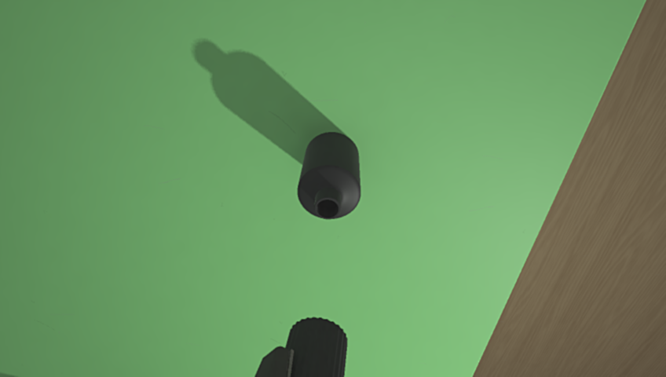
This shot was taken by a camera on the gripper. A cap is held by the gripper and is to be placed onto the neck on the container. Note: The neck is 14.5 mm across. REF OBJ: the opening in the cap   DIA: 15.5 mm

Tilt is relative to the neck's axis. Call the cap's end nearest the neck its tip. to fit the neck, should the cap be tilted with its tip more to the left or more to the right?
left
